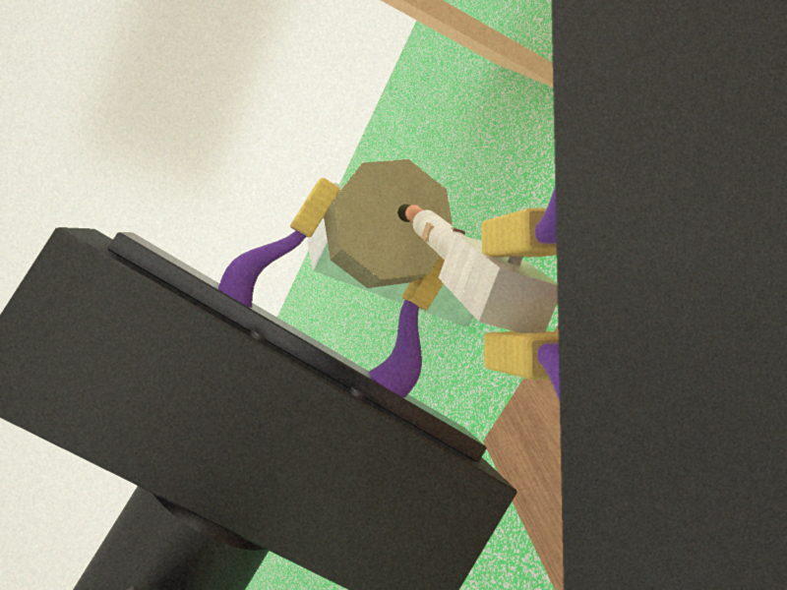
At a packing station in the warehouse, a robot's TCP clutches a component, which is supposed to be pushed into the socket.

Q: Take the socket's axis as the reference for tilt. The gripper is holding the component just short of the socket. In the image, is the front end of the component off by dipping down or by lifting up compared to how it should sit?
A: up
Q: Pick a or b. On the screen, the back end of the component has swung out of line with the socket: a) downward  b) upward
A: a
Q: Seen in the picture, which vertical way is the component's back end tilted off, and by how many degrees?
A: Down, 26°
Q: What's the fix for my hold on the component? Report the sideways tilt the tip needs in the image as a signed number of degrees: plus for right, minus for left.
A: -3°
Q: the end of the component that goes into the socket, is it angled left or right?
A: right
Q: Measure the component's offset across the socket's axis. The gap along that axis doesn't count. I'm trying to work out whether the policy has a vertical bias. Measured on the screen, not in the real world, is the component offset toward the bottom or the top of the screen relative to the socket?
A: Bottom
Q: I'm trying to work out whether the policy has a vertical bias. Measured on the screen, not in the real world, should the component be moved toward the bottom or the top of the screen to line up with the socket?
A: Top
